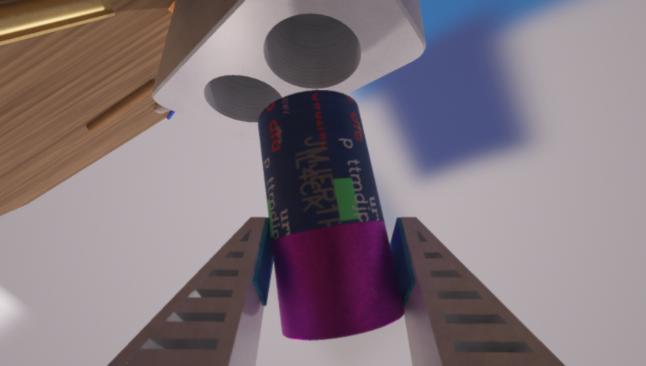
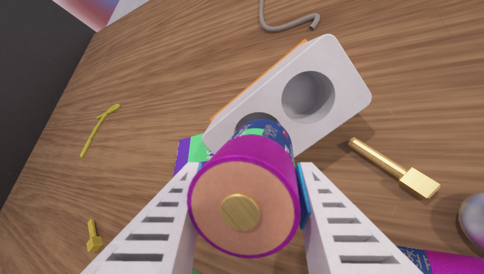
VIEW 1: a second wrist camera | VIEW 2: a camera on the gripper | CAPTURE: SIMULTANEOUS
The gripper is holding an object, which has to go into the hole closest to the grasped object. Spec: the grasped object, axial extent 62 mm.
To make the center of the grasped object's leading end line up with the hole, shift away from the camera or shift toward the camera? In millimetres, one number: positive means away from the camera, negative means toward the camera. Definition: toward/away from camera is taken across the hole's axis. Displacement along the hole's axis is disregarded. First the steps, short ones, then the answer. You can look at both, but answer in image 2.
Image 2: tip at [262, 147], hole at [258, 136]
Image 1: tip at [308, 119], hole at [312, 57]
Let g be the gap along the axis, d the offset away from image 2's camera, and s the offset to the right in image 2
s ≈ 1.2 mm
In image 2 it looks 6.3 mm out along the axis: 0.32 g + 0.95 d - 0.01 s = 6.3
In image 1 it looks 18.6 mm out along the axis: 0.72 g - 0.67 d + 0.18 s = 18.6
Solving: g = 24.1 mm, d = -1.5 mm
=> +1.5

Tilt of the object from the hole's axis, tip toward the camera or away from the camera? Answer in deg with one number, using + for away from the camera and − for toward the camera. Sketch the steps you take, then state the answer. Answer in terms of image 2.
Tip at [262, 147]
50 mm back along its center line: [247, 191]
If it were straight, that would be at [272, 202]
The difference has a component of 12.9 px toward the camera
At about 2.57 px/mm, that's 12.9 / 2.57 = 5.0 mm
Its tail end leans asin(5.0 / 50) = 6° that way, so its tip points away from the camera
=> +6

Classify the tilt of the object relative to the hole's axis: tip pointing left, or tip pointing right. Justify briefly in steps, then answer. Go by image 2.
Tip at [262, 147]
50 mm back along its center line: [247, 191]
If it were straight, that would be at [272, 202]
The difference has a component of 23.3 px left
At about 2.99 px/mm, that's 23.3 / 2.99 = 7.8 mm
Its tail end leans asin(7.8 / 50) = 9° that way, so its tip points right
=> Right
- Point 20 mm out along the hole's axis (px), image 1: [311, 105]
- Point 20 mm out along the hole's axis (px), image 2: [260, 147]
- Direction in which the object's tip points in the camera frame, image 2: [0.19, -0.24, 0.95]
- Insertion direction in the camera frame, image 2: [0.02, -0.31, 0.95]
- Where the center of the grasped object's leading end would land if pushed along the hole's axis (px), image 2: [259, 134]
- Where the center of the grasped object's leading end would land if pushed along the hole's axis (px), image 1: [310, 61]
